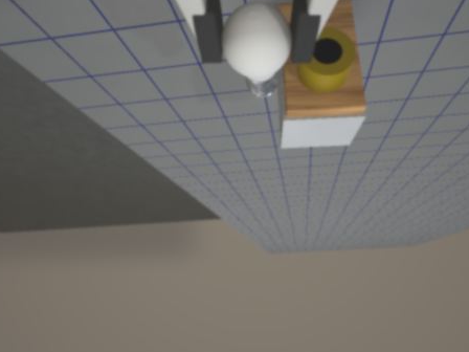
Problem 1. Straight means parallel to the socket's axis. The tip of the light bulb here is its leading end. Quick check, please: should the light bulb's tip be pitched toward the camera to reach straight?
Yes
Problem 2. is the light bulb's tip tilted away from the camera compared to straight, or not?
yes
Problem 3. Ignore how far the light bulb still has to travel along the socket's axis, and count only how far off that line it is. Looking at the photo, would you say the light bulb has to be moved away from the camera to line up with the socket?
Yes
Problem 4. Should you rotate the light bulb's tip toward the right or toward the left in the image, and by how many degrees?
Toward the left, 3°
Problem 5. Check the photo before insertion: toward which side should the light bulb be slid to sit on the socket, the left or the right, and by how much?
The right, 24.0 mm
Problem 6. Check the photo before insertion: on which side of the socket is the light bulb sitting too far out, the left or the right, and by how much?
The left, 24.0 mm
